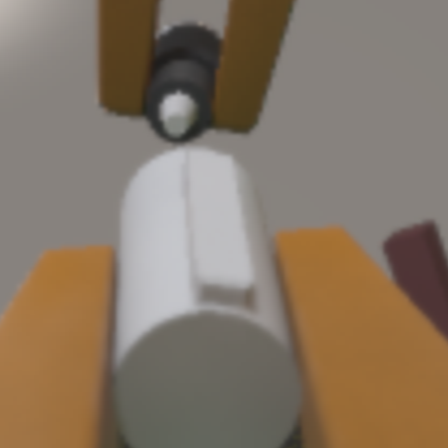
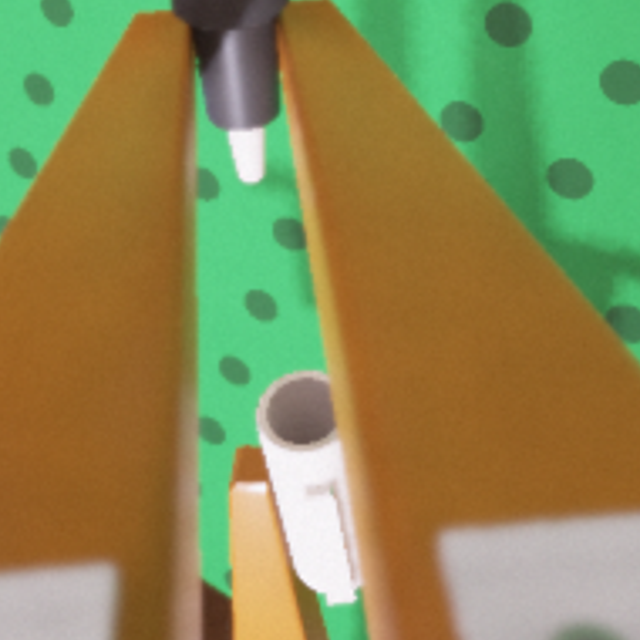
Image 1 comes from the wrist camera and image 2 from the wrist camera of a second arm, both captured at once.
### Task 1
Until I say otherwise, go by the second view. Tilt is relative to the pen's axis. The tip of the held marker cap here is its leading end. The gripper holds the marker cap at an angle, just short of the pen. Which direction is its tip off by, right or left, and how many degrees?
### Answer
Left, 4 degrees
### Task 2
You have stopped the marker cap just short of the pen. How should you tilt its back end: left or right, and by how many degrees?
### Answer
Left, 4°
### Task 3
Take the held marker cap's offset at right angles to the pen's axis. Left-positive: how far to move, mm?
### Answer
4 mm
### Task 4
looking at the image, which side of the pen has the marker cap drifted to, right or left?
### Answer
right
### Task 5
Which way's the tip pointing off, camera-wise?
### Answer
Toward the camera.
